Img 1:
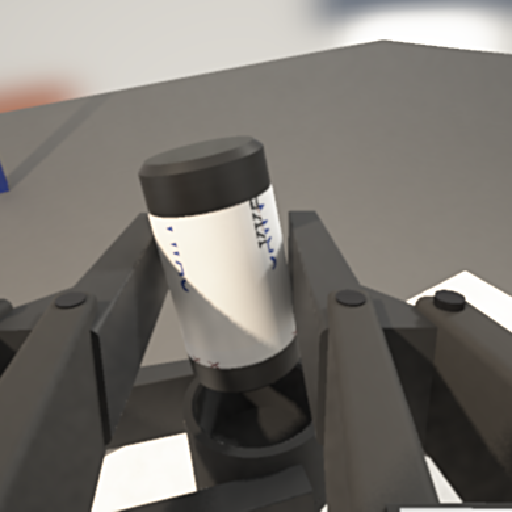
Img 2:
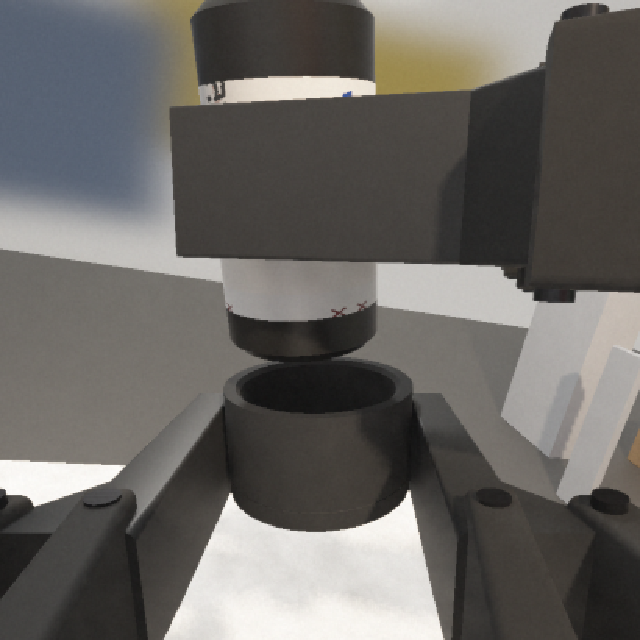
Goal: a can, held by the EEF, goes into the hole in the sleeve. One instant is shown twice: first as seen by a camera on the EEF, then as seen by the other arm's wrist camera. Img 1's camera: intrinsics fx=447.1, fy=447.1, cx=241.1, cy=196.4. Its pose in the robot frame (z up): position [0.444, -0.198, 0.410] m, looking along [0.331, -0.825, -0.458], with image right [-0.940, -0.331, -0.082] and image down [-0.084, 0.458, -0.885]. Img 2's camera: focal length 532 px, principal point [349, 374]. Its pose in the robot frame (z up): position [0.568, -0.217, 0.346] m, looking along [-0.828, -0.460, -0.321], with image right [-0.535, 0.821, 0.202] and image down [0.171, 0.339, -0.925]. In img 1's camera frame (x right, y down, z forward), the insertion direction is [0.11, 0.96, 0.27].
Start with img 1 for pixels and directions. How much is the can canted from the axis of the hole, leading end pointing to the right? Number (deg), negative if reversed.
5.5

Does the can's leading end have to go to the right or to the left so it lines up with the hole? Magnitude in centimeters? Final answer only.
Right, 0.1 cm

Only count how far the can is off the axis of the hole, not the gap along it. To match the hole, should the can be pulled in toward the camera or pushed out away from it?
Pulled in

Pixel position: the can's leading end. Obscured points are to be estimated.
[248, 358]

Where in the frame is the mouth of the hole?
[256, 395]

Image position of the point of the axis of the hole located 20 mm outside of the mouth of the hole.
[248, 330]

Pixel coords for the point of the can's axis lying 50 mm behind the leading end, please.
[206, 182]

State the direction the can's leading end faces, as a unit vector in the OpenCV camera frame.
[0.21, 0.94, 0.26]

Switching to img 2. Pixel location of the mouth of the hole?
[318, 382]

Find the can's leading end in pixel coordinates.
[304, 338]

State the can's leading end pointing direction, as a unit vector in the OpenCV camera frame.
[0.03, 0.92, 0.40]

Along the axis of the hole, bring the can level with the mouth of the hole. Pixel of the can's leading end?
[306, 383]

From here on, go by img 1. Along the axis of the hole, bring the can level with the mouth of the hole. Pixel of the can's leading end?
[252, 389]
